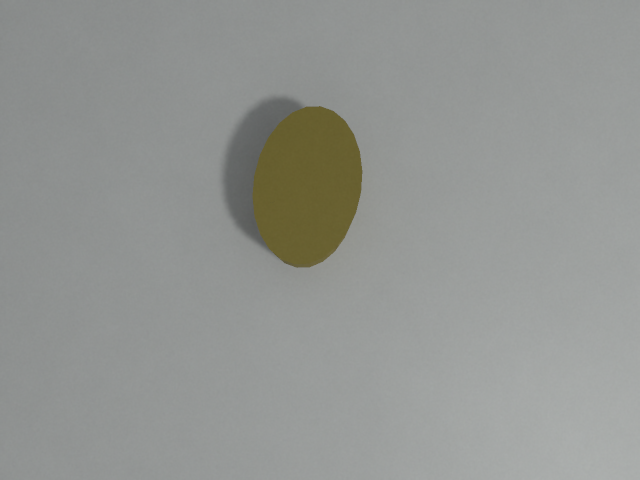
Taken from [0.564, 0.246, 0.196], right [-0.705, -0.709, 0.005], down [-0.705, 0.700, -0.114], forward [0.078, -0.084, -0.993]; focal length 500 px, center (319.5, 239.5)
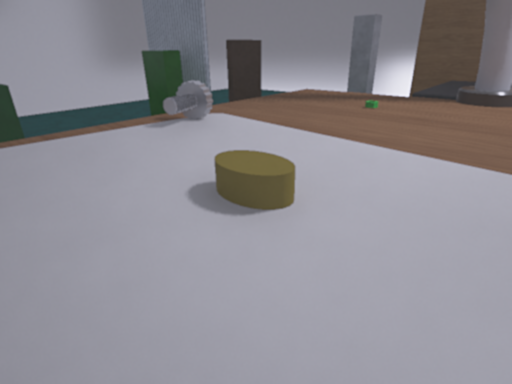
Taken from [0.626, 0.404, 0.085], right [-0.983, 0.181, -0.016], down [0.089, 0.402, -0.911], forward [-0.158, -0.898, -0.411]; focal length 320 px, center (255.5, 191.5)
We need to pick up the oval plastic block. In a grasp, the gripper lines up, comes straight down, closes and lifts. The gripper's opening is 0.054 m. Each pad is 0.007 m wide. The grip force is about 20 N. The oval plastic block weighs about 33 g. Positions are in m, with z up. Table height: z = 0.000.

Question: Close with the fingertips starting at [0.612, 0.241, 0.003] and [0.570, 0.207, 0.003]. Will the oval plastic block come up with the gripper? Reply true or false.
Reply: true
